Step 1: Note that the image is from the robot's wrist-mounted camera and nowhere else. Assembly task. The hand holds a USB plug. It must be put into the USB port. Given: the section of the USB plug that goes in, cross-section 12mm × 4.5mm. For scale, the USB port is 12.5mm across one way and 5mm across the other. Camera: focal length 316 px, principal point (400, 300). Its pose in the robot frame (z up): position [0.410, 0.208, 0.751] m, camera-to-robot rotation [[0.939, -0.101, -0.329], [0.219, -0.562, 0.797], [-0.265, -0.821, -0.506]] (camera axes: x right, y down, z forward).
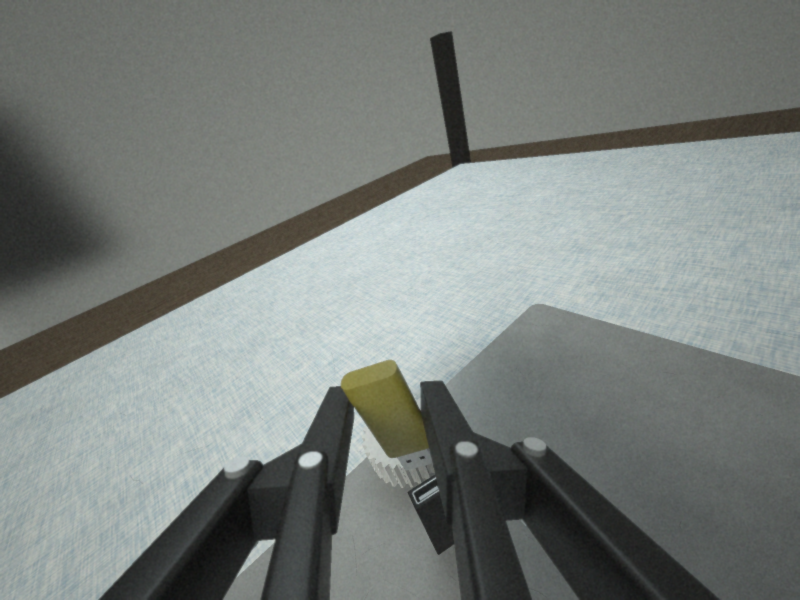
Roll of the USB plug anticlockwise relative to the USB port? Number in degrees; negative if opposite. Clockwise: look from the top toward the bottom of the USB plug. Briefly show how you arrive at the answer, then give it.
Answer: Across its bottom, its midline runs from (404, 465) to (434, 457)
Matched to the USB port, that would run from (406, 470) to (432, 452)
So it's rolled about 20° clockwise
So: -20
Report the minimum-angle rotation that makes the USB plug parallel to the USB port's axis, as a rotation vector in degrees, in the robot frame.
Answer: [-3, 3, 0]
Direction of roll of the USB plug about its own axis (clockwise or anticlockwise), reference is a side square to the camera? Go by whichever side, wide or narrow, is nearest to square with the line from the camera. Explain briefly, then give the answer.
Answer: Across its bottom, its midline runs from (404, 465) to (434, 457)
Square to the camera, that would run from (406, 470) to (432, 452)
So it's rolled about 21° clockwise
So: Clockwise
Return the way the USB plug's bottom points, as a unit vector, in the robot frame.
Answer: [0.06, 0.06, -1.00]
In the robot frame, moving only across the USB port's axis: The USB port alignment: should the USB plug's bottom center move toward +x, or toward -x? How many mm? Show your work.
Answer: Move to the right ≈ -1.6 mm, along [0.85, 0.53, 0.00]
Move away from the viewer ≈ 6.0 mm, along [-0.53, 0.85, 0.00]
x: -1.6 × 0.85 + 6.0 × -0.53 = -4.5 mm
So: 4.5 mm -x
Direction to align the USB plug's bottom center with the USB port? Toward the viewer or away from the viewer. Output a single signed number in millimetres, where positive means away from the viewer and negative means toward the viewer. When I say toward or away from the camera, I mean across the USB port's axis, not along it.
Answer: 6.0
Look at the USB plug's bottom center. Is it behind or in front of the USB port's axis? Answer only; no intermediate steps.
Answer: In front
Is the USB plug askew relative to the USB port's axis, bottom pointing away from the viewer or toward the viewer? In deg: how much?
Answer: 1° away
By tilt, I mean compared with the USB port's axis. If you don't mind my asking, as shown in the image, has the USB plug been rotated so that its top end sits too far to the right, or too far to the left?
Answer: Its top end sits 5° too far to the left.
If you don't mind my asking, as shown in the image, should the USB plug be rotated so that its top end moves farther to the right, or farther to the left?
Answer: Its top end should move 5° farther to the right.
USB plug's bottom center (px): (419, 461)
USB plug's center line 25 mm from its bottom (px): (397, 424)
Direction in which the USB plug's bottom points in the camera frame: [0.33, 0.78, 0.53]
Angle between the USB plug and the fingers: 69°
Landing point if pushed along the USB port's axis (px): (435, 501)
